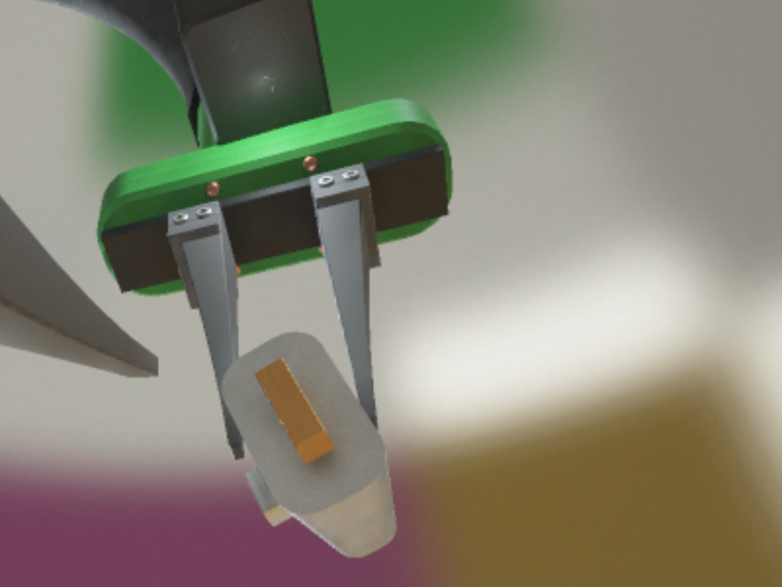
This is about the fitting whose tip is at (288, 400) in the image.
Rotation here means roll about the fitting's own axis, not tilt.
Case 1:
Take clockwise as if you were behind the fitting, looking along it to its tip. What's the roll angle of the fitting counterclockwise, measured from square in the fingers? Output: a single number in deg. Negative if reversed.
-17
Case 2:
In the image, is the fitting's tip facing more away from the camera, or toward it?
Toward
